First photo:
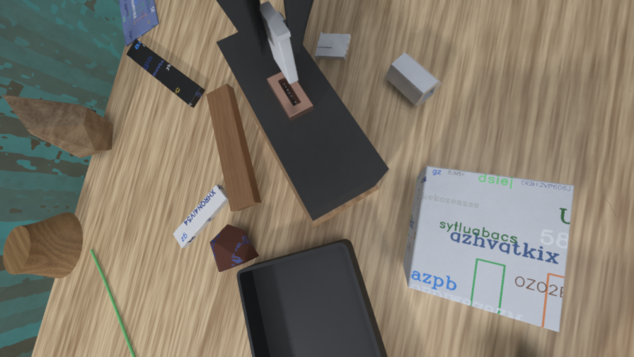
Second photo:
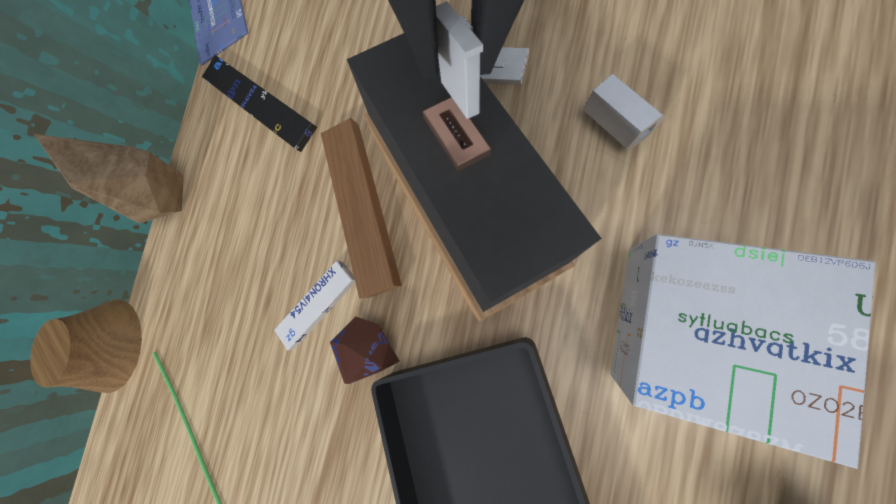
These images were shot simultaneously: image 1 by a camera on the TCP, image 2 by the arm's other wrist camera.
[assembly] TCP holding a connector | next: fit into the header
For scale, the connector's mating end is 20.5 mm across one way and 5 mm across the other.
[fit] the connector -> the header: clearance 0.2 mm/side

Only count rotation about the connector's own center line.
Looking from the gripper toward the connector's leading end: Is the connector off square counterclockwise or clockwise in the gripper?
Counterclockwise
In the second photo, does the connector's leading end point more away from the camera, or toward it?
Away
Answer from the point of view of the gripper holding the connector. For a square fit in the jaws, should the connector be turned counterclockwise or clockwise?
Clockwise
